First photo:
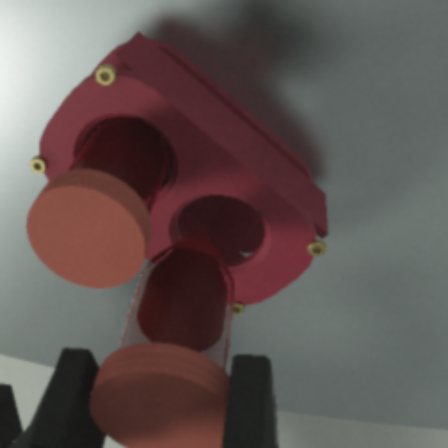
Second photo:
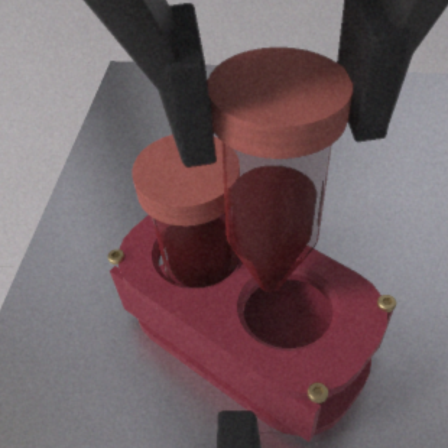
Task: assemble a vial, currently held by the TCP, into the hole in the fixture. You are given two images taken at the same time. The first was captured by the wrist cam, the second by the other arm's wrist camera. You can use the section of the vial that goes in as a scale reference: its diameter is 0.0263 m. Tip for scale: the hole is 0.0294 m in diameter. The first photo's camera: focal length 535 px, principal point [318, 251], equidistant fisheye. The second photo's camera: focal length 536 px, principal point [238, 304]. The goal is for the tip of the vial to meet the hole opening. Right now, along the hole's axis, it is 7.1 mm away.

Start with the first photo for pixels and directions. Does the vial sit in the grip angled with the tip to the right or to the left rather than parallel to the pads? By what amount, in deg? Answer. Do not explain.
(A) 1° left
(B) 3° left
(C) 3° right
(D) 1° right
B
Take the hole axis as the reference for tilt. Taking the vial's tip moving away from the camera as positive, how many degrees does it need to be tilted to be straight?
-4°
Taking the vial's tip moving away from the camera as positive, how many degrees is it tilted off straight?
4°
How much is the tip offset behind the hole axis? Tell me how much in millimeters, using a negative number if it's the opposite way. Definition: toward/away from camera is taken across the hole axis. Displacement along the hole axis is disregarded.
-3
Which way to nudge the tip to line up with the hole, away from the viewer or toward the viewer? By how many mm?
away, 3 mm
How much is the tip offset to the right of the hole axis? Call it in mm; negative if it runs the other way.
-6
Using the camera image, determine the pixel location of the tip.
[198, 238]
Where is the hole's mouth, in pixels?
[219, 236]
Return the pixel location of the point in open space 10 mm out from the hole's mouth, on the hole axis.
[215, 256]
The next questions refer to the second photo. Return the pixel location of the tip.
[270, 284]
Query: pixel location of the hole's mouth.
[288, 305]
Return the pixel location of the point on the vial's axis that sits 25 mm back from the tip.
[272, 227]
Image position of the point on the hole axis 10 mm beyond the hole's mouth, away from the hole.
[289, 287]
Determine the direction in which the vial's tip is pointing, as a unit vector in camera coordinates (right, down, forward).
[0.02, 0.61, 0.79]
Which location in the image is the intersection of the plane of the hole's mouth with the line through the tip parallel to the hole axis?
[269, 296]
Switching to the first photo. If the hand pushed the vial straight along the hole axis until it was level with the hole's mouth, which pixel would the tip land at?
[201, 225]
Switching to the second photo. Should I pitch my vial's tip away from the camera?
Yes.
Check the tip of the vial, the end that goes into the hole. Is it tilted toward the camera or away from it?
Toward the camera
